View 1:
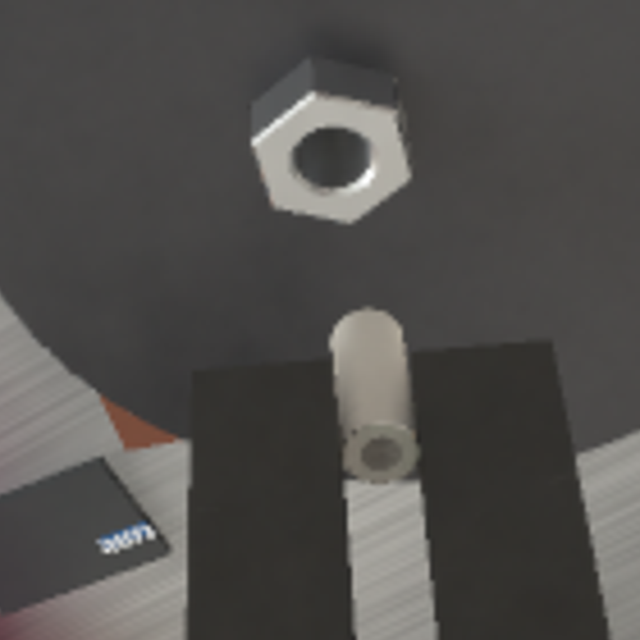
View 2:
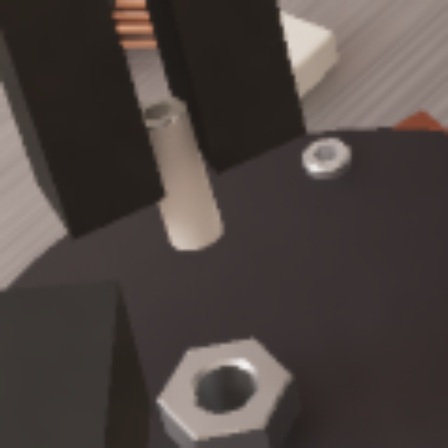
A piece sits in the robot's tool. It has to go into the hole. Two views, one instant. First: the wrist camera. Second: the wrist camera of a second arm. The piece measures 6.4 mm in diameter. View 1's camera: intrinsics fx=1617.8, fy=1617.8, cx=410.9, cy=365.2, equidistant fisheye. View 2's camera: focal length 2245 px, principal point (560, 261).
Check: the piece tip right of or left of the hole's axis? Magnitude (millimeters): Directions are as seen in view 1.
right, 2 mm
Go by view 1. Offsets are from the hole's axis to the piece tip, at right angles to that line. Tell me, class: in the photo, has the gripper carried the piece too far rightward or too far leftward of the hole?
It has carried it too far rightward.
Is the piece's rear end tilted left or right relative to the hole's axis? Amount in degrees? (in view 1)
right, 1 deg
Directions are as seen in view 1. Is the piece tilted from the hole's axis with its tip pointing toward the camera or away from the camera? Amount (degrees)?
away, 11 deg
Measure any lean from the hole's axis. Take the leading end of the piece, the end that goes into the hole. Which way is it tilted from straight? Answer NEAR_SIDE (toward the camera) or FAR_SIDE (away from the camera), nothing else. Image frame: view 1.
FAR_SIDE
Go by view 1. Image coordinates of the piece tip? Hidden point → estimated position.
(367, 339)
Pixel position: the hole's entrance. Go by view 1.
(333, 161)
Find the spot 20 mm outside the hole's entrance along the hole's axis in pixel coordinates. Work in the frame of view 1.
(342, 289)
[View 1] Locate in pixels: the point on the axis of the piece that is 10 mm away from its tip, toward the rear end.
(374, 401)
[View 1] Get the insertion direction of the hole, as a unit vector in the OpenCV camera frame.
[-0.08, -0.70, 0.71]
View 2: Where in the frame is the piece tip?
(196, 233)
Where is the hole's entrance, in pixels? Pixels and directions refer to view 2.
(224, 386)
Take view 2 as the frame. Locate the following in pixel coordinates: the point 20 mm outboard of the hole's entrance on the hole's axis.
(194, 281)
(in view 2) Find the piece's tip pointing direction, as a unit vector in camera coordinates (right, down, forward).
[0.16, 0.79, 0.59]
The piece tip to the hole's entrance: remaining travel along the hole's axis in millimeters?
27 mm
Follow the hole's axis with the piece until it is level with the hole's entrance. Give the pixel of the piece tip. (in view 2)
(238, 379)
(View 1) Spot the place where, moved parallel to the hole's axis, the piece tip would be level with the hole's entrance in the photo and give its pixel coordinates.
(352, 160)
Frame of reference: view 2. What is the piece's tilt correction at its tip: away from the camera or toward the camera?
The tip needs 11° away from the camera.
